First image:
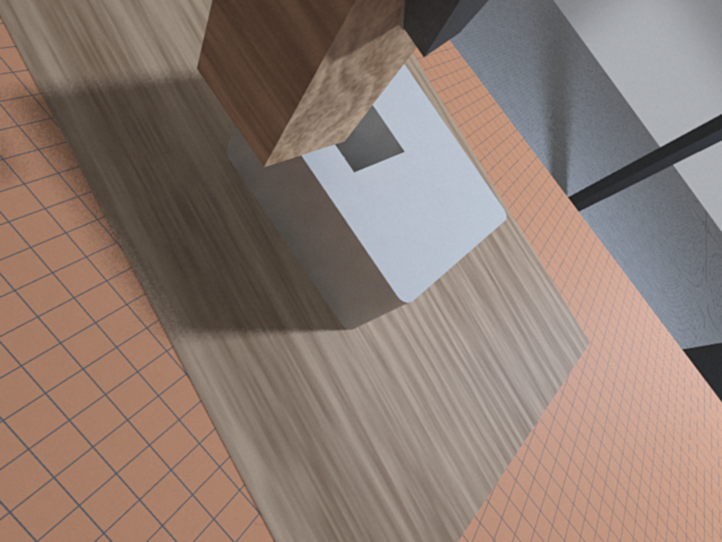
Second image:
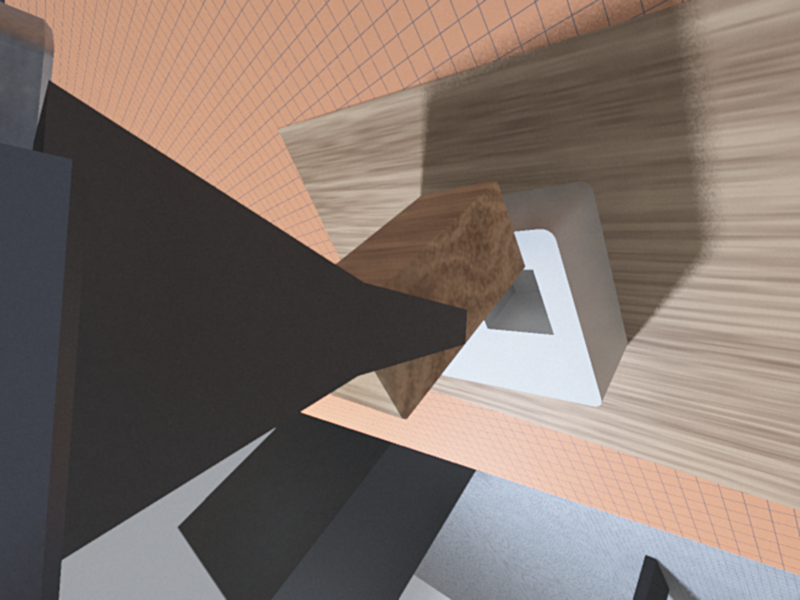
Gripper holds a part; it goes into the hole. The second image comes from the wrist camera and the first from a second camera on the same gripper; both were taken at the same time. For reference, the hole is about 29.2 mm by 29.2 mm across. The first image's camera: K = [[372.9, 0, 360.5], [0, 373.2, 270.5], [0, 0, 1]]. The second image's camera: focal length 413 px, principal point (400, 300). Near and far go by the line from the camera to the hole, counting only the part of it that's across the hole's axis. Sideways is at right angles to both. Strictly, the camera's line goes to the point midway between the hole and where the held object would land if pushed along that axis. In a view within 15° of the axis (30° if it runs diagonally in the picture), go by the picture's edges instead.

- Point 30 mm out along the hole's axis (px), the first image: (411, 58)
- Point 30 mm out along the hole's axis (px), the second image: (468, 354)
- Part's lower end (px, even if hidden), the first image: (276, 109)
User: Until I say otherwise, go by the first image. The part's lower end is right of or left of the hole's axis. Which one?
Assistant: Left
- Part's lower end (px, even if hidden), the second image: (472, 229)
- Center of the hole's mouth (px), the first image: (357, 127)
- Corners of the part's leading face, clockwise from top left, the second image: (424, 196), (496, 181), (524, 264), (453, 266)
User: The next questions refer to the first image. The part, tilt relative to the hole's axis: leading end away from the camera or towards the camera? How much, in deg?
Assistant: 0 degrees
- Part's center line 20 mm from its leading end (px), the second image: (438, 263)
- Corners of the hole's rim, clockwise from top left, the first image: (303, 98), (361, 87), (404, 151), (354, 172)
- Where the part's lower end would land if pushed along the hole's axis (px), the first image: (263, 136)
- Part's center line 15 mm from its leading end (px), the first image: (298, 65)
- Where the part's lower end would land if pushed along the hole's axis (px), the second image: (488, 212)
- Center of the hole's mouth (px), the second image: (507, 302)
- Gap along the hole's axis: 11.0 mm
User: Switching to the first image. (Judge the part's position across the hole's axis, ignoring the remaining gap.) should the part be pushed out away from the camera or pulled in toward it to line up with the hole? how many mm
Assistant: pushed out away from the camera, 30.3 mm
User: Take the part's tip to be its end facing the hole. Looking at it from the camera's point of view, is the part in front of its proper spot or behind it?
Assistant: front
